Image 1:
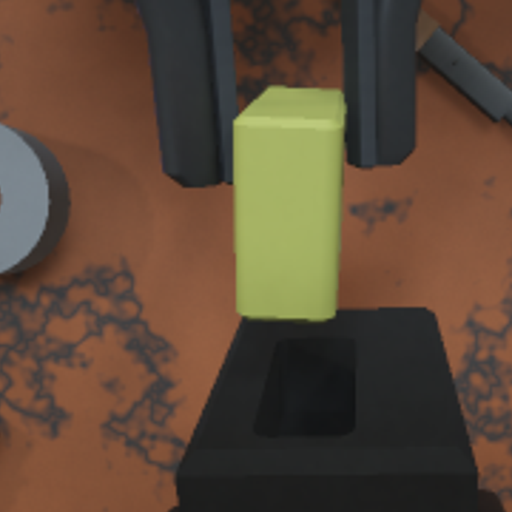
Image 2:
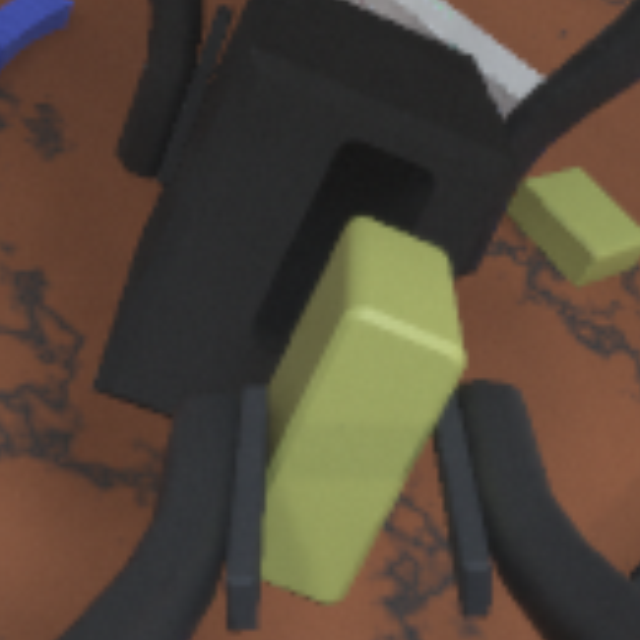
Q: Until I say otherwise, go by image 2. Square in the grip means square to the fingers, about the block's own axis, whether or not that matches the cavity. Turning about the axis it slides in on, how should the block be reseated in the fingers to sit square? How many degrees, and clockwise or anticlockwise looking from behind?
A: 26.1 degrees anticlockwise
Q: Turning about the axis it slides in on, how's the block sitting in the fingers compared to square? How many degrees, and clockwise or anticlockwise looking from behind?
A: 26.1 degrees clockwise
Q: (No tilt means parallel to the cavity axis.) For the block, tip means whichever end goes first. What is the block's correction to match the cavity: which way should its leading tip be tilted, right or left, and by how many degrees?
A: Left, 2.3 degrees
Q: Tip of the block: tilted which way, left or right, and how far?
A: 2.3° to the right
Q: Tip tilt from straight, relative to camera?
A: 4.2° away from the camera.
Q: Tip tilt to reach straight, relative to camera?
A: 4.2° toward the camera.
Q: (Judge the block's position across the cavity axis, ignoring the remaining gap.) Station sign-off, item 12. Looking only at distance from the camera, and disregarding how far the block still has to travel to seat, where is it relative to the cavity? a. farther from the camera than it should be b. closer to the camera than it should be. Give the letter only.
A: a
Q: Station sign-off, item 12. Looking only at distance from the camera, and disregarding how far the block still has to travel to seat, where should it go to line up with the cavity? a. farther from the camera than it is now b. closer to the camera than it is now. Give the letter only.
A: b
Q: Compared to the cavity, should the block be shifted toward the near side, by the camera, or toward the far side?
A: Toward the near side, 3 mm.
